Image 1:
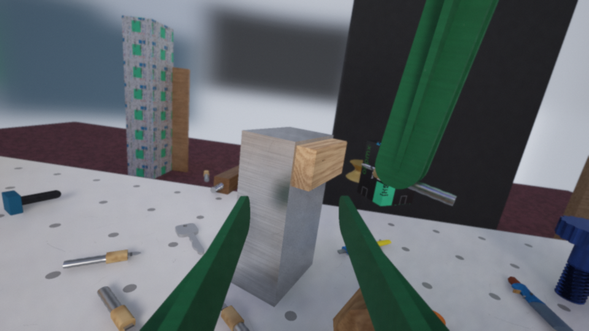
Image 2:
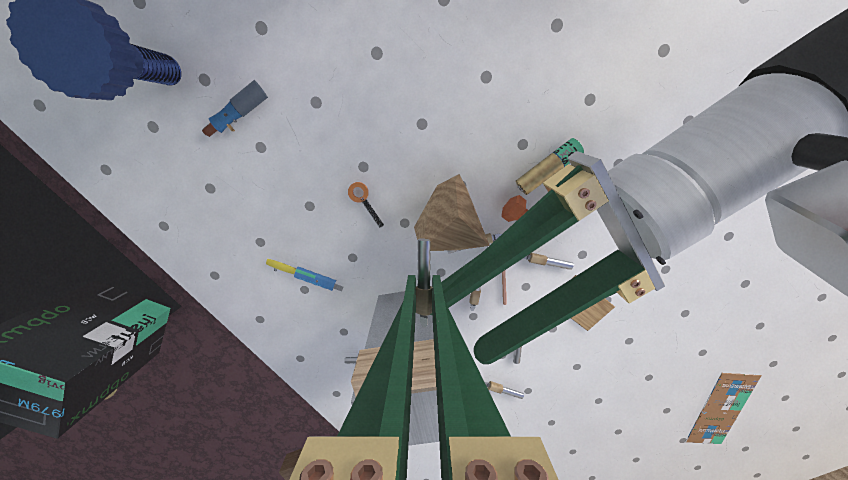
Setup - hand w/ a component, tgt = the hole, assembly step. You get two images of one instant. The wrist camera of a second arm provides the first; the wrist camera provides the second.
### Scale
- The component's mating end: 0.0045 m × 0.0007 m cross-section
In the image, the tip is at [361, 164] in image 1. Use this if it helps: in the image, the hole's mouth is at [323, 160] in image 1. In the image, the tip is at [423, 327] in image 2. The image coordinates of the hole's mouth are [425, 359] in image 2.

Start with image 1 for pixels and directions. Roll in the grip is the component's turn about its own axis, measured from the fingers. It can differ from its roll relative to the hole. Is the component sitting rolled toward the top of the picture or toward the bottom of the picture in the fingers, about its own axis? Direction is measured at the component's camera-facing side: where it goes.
Up
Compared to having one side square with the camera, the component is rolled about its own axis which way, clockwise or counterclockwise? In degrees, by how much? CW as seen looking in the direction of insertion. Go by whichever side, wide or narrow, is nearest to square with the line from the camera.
Can't tell exactly from this view: somewhere between 28° clockwise and 29° counterclockwise. I'd look again from closer, or from another side.
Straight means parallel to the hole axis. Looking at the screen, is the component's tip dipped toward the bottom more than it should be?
No
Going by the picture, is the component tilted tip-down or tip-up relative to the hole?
tip-up
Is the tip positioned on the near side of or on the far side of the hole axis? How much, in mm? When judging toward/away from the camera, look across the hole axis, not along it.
3.8 mm to the near side
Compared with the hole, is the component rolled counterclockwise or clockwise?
Clockwise
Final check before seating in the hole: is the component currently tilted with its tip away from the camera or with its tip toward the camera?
It is tilted with its tip 8° away from the camera.
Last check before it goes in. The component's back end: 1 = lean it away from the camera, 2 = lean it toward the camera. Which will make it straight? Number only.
1
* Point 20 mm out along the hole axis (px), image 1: [355, 167]
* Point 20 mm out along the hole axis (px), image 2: [419, 329]
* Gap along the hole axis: 23.8 mm
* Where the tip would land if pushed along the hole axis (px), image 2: [431, 363]
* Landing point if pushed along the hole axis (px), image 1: [322, 155]
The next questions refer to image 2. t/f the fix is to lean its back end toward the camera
true
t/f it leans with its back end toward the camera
false
